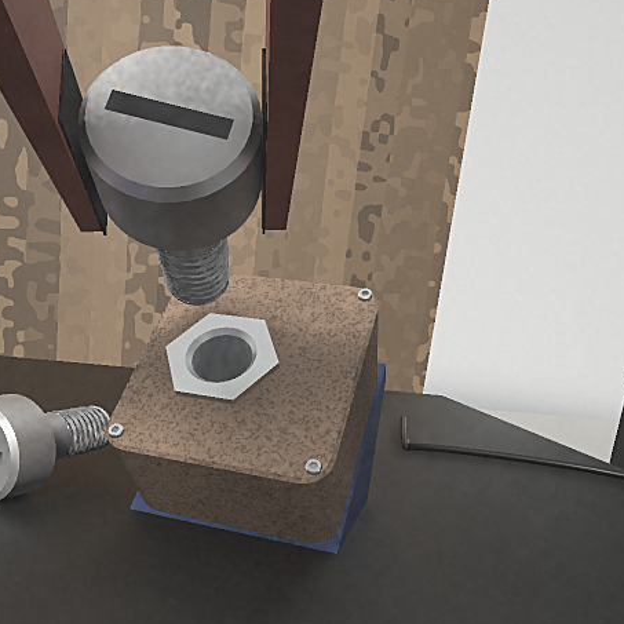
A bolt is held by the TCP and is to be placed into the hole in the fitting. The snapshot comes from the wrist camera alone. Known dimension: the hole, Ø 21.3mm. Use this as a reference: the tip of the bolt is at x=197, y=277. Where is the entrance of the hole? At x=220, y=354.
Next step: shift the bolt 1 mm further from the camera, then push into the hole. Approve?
Not yet. That move goes the wrong way. Swing the bolt's rear end 3 deg to the left and 21 deg further from the camera, pivoting on its tip. Shift the bolt 1 mm nearer to the camera. Then slide it straight in.

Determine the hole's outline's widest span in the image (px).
62

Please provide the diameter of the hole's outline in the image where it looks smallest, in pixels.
46

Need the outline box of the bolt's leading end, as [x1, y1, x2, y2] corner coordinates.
[167, 250, 227, 304]

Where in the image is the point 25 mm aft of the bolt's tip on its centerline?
x=189, y=229

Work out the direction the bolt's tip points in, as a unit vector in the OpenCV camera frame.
[-0.02, 0.24, 0.97]

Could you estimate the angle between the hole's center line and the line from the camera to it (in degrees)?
43

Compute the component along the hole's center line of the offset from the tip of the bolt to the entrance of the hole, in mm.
34

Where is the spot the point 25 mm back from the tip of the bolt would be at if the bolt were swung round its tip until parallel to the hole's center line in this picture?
x=177, y=205

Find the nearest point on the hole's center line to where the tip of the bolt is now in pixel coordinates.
x=199, y=279

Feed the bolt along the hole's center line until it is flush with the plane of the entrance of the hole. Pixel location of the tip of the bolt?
x=219, y=352
